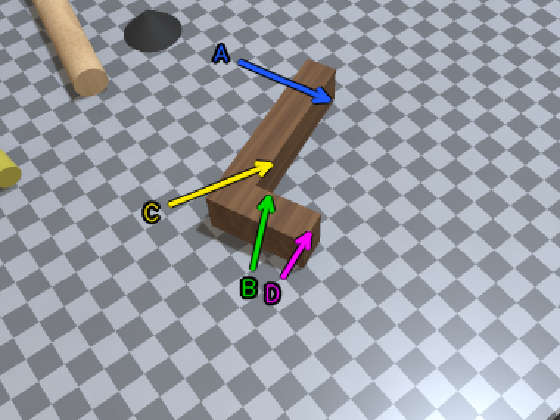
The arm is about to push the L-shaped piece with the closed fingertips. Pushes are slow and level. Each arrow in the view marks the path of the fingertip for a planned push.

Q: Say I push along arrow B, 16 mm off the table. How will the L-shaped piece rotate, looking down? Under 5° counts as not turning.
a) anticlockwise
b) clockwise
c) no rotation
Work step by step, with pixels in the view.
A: The push goes from [252, 268] to [268, 197].
In the view, it goes mostly up.
The center of mass is at [276, 164].
The push's line passes through the center of mass.
Pushing up, through the center of mass, slides it with almost no turn.
Answer: c
